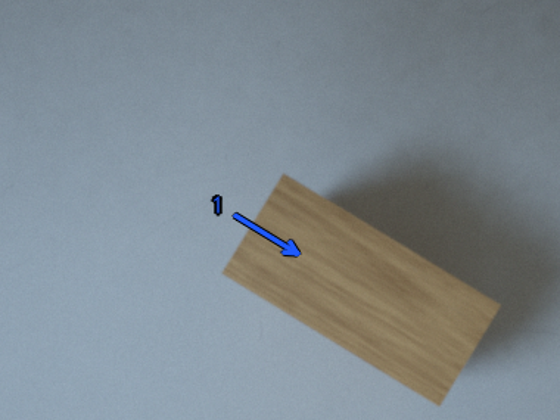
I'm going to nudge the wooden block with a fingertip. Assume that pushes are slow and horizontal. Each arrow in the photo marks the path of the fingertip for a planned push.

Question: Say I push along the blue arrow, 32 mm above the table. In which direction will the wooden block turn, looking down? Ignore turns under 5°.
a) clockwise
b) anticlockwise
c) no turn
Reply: c
